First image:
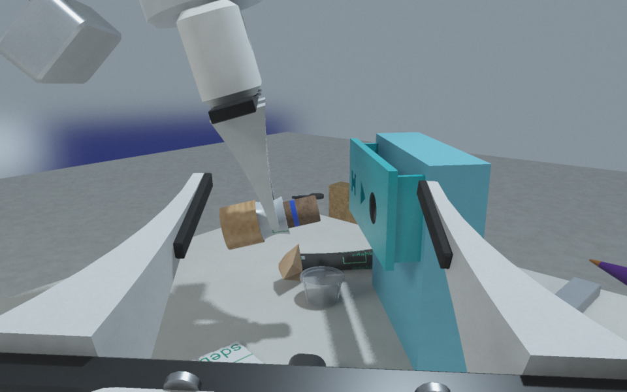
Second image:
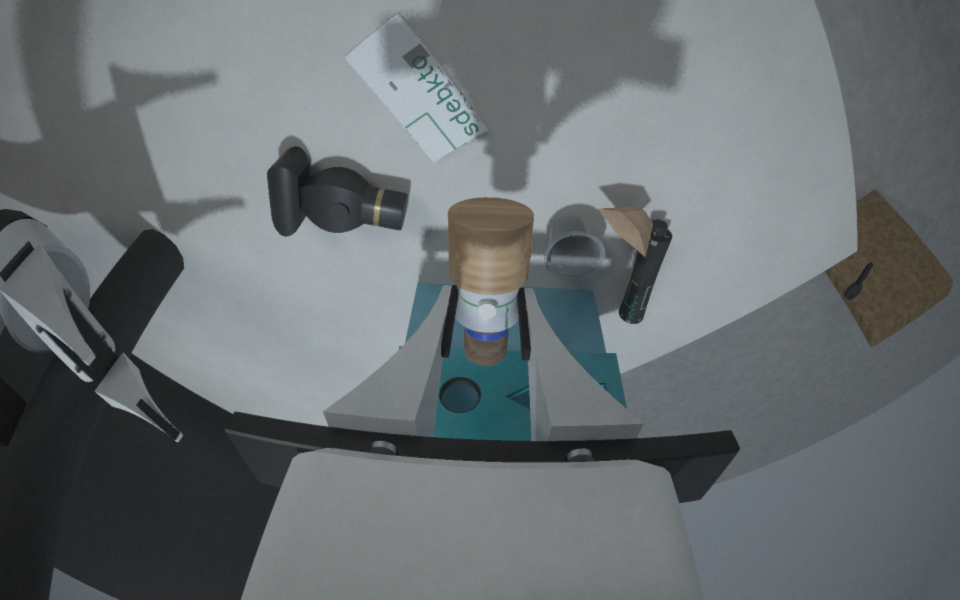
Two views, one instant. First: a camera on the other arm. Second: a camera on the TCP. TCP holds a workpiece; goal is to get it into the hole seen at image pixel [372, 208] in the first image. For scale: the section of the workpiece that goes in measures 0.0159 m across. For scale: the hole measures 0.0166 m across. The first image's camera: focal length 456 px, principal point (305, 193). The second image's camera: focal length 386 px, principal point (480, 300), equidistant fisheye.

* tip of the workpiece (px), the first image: (317, 208)
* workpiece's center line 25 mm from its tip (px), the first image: (276, 217)
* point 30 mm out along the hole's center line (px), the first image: (320, 210)
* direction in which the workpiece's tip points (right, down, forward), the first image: [0.98, -0.22, 0.02]
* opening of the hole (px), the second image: (460, 394)
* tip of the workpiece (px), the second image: (485, 351)
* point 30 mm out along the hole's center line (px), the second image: (457, 355)
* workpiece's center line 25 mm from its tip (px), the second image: (487, 297)
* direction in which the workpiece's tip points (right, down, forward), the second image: [-0.02, 0.81, 0.59]
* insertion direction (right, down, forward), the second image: [-0.01, 0.68, 0.73]
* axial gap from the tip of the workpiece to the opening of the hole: 3.0 cm
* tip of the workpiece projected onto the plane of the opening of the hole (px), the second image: (483, 391)
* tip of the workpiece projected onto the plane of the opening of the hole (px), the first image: (368, 206)

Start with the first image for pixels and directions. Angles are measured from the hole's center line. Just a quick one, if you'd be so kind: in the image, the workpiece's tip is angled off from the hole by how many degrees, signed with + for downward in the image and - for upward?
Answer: -10°

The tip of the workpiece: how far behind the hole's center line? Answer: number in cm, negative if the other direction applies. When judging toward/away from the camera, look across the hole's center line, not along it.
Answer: 1.0

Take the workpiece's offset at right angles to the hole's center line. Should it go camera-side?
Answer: Yes.

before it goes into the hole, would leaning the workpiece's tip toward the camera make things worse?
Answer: yes
